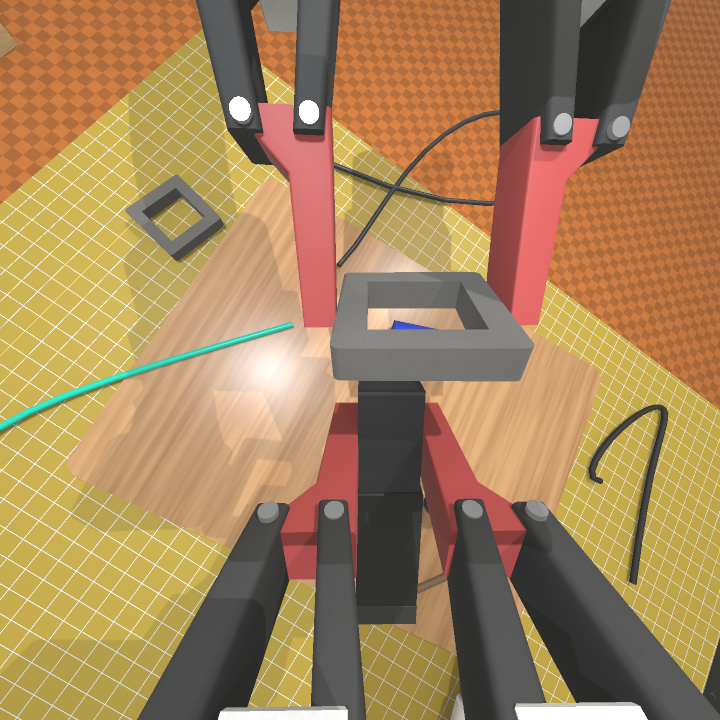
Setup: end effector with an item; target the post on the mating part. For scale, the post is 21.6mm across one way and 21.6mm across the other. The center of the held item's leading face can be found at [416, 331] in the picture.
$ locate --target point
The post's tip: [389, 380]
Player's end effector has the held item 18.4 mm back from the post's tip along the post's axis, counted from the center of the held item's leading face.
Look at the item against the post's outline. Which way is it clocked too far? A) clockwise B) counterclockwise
A
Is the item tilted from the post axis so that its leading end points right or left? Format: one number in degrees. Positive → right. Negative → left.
-2
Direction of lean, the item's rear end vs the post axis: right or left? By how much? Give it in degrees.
right, 2°
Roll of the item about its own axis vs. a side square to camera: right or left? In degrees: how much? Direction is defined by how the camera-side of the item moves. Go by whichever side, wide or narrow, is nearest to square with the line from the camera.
right, 10°
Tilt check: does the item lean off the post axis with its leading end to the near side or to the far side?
far side
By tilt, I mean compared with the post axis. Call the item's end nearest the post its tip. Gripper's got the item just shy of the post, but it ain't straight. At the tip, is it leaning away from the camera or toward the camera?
Away
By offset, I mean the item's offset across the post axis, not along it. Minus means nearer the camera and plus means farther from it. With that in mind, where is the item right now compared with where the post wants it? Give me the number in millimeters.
-4.0 mm
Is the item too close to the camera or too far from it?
Too close
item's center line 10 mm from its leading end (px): [419, 302]
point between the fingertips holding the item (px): [417, 322]
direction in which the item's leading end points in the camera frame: [0.01, 0.80, 0.60]
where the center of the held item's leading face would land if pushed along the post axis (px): [413, 385]
